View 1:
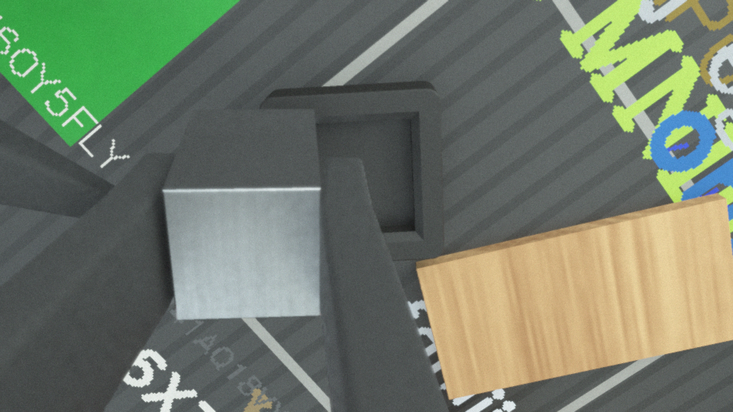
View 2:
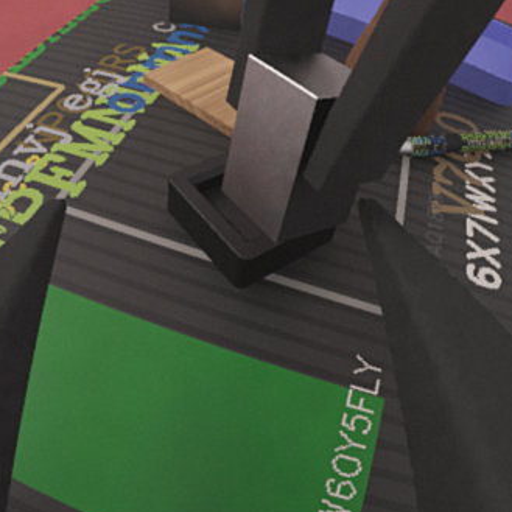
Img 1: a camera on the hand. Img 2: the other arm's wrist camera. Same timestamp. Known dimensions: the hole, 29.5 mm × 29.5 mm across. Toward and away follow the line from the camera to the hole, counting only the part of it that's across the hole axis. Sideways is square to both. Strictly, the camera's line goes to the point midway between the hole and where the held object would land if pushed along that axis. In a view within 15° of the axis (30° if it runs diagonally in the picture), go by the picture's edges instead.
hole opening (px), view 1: x=354, y=181
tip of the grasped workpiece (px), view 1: x=256, y=164
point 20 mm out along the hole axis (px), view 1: x=352, y=205
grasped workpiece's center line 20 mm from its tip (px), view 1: x=252, y=203
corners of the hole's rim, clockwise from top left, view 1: x=290, y=126, x=411, y=119, x=415, y=233, x=300, y=239
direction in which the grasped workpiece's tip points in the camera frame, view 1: [-0.09, -0.45, 0.89]
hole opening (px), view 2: x=256, y=191
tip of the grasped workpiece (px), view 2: x=283, y=206
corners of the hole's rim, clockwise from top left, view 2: x=194, y=180, x=262, y=152, x=317, y=202, x=248, y=236
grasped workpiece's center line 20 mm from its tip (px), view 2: x=300, y=145
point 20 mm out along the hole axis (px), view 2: x=264, y=144
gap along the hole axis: 15.6 mm
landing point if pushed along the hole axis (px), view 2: x=274, y=243
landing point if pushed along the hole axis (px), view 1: x=266, y=148
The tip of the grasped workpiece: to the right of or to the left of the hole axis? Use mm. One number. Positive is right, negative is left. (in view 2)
9.3
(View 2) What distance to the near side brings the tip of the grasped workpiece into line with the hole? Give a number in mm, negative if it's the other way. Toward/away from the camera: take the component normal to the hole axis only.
-21.3
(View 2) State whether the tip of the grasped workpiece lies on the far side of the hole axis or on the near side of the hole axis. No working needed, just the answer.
near side
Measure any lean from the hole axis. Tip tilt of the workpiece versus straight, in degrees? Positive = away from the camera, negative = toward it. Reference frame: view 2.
-11°
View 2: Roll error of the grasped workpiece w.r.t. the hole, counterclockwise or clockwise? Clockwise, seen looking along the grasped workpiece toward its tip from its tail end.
clockwise
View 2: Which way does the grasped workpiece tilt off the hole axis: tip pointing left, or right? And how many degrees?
left, 2 degrees
